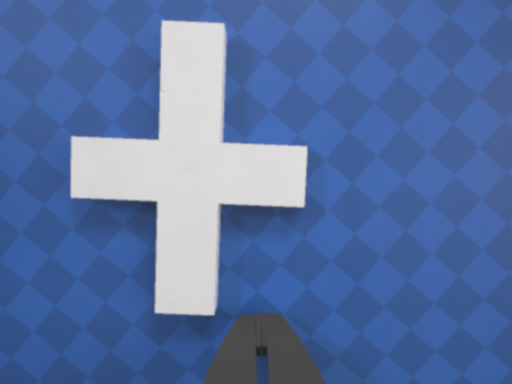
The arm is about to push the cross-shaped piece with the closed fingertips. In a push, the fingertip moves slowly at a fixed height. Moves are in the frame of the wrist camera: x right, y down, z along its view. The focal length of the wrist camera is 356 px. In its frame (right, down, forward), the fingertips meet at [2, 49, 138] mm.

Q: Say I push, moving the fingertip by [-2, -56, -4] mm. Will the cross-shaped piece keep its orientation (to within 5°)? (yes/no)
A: no

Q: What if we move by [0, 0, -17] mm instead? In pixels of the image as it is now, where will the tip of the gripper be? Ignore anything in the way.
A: [261, 335]
